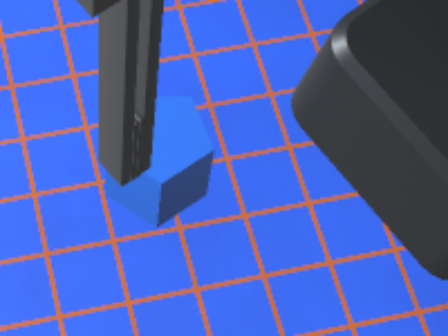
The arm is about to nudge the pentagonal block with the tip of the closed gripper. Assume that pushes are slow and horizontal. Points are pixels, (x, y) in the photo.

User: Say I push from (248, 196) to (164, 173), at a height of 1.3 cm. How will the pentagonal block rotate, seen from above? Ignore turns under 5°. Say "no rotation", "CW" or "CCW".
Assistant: no rotation
